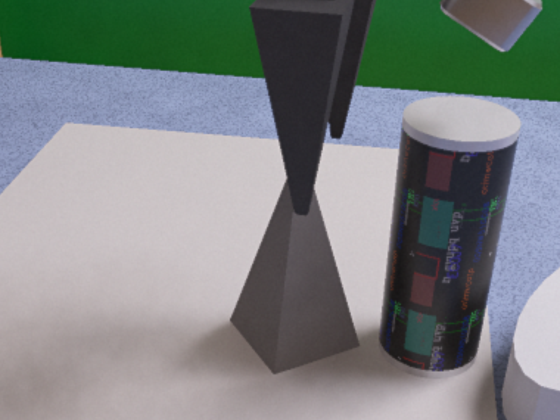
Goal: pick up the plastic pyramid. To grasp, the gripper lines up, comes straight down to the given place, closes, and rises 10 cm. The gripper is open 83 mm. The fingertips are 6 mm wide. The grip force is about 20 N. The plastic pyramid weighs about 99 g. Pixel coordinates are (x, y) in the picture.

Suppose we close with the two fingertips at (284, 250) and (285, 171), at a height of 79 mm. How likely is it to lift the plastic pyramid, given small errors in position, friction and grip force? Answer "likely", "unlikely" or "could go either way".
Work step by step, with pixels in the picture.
Way in: clear.
The fingers overlap it by 22 mm from their tips.
They meet a corner or a slope.
That's too steep for friction to hold.
Answer: unlikely
